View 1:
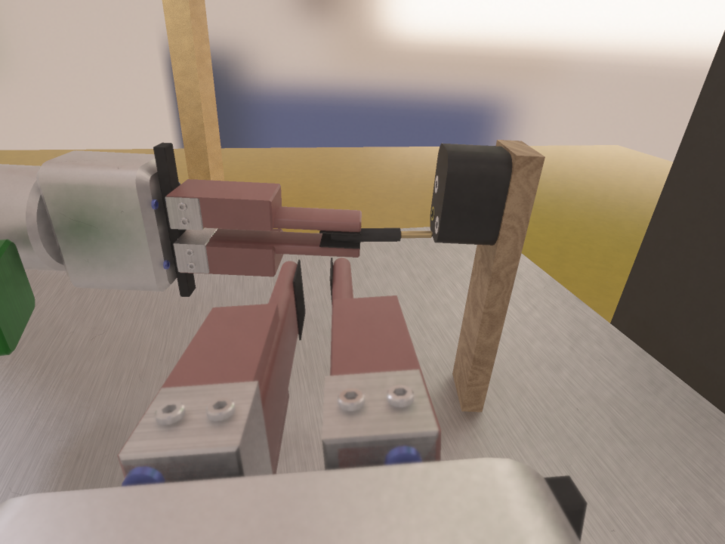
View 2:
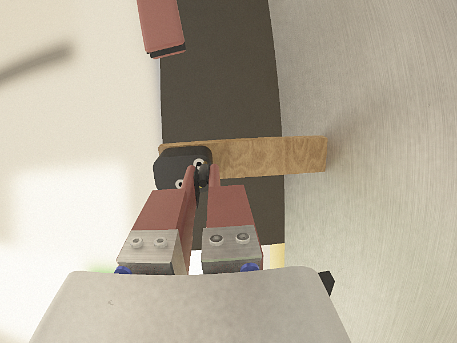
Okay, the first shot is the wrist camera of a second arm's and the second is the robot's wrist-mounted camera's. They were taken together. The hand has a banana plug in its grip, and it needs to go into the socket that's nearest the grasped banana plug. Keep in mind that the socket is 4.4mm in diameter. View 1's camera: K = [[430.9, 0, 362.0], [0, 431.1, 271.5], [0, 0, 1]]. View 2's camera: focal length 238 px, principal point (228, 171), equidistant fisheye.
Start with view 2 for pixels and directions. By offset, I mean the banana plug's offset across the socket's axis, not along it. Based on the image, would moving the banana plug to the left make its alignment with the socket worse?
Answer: No
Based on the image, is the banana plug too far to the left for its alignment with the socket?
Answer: No
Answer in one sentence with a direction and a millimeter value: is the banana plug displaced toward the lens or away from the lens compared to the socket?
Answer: It is displaced 2 mm toward the lens.
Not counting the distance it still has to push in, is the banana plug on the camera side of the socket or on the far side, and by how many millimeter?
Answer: On the camera side, 2 mm.
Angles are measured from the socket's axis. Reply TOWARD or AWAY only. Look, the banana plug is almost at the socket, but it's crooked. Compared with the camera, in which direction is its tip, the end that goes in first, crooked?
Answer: AWAY
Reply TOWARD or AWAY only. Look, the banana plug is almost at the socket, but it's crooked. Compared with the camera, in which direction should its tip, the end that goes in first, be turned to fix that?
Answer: TOWARD
